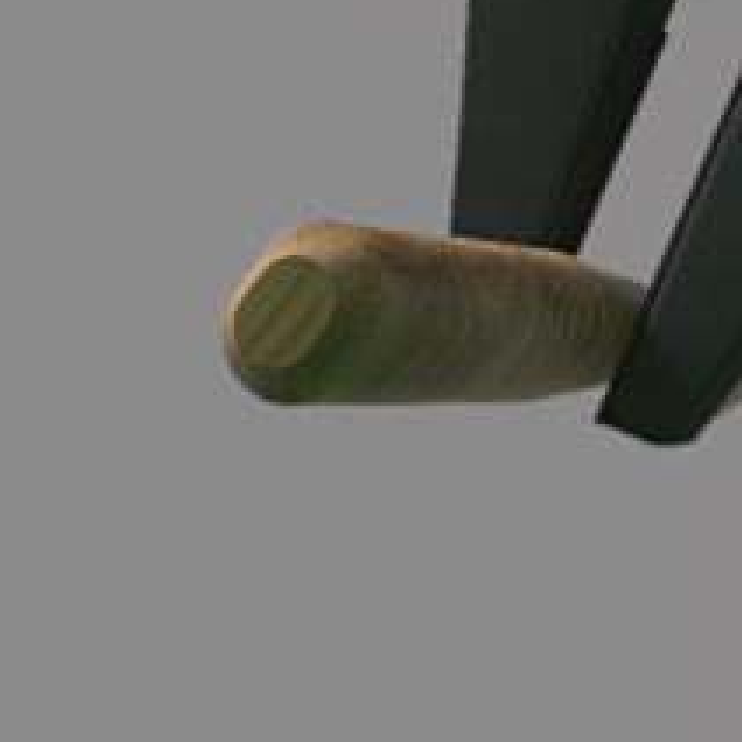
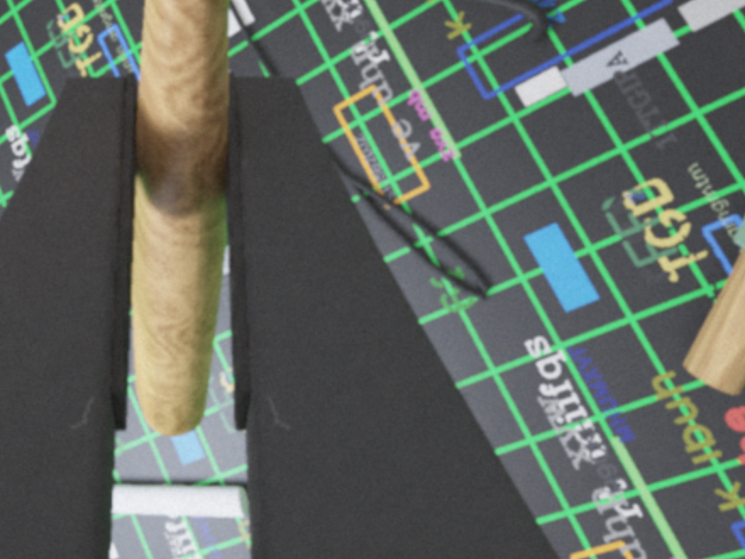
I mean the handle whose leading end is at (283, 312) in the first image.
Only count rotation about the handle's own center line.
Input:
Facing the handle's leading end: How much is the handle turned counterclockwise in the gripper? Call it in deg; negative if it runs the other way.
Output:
-18.4

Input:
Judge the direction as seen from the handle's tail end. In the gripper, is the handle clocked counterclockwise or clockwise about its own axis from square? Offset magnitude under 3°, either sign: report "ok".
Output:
Counterclockwise

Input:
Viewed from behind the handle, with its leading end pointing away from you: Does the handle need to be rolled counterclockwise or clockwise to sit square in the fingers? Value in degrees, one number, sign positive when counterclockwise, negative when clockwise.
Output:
-18.4

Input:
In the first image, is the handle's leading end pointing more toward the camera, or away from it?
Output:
Toward

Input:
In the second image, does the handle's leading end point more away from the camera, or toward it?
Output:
Away

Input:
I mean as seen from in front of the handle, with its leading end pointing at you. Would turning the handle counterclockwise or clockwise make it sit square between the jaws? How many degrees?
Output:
Counterclockwise, 18.4°
